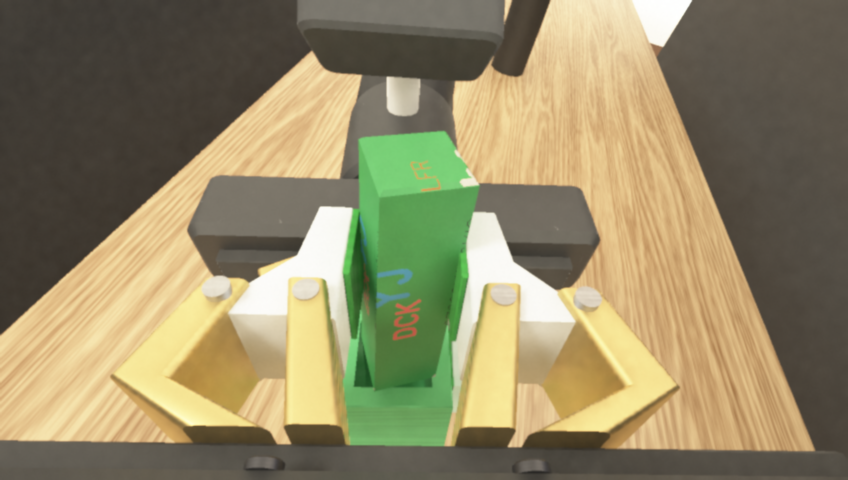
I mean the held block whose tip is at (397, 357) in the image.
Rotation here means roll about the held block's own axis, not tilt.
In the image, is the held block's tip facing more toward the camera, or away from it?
Away

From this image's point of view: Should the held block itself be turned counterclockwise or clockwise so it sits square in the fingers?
Clockwise
